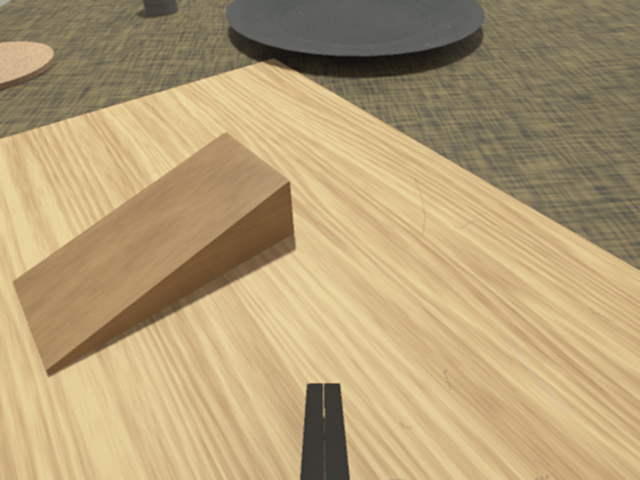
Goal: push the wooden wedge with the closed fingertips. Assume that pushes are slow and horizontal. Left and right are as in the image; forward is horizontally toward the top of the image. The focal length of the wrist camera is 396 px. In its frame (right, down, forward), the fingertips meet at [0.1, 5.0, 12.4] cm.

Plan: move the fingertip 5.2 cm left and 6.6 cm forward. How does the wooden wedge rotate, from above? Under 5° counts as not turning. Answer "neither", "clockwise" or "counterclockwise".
neither

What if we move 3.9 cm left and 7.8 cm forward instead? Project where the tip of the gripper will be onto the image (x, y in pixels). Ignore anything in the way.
[235, 227]

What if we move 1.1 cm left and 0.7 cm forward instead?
[290, 377]
